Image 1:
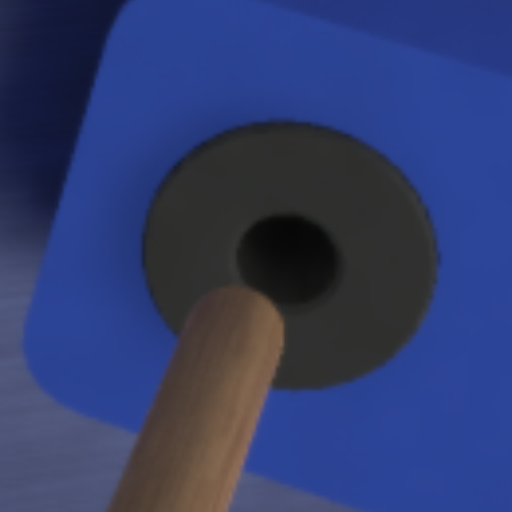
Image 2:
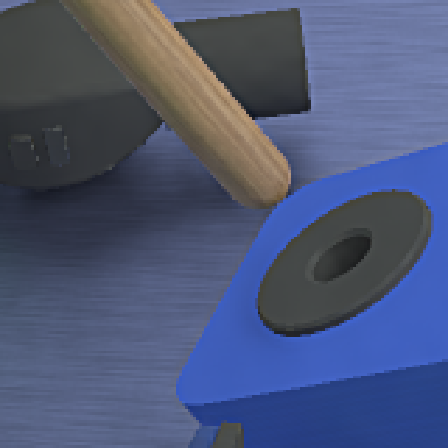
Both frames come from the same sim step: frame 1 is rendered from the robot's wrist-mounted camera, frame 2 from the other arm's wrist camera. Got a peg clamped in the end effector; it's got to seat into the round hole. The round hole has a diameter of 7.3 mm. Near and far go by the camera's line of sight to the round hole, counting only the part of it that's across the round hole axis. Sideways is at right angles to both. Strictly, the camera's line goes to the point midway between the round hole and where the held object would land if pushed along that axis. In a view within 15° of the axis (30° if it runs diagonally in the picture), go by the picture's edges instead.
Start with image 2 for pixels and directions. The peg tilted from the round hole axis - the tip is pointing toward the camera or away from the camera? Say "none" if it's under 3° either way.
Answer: none

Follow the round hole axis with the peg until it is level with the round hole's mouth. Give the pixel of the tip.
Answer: (323, 261)

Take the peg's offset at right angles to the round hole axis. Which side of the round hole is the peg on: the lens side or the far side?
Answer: the far side

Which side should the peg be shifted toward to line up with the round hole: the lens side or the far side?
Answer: the lens side

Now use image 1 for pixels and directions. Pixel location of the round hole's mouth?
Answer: (285, 263)

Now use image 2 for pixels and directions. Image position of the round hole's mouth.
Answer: (338, 255)

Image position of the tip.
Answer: (277, 198)

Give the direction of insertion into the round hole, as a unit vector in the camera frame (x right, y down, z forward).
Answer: [0.48, 0.75, 0.46]

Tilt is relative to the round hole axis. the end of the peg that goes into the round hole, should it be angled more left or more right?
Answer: left

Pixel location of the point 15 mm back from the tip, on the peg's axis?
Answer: (187, 96)

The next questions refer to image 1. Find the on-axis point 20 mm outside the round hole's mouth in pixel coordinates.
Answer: (251, 386)

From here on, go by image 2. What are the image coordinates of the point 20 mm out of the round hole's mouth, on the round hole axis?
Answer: (233, 110)

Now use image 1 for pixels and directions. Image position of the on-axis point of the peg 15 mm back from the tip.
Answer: (200, 423)

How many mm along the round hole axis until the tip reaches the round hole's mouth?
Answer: 9.0 mm

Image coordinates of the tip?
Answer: (242, 311)

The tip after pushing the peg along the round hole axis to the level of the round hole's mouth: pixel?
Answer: (258, 259)
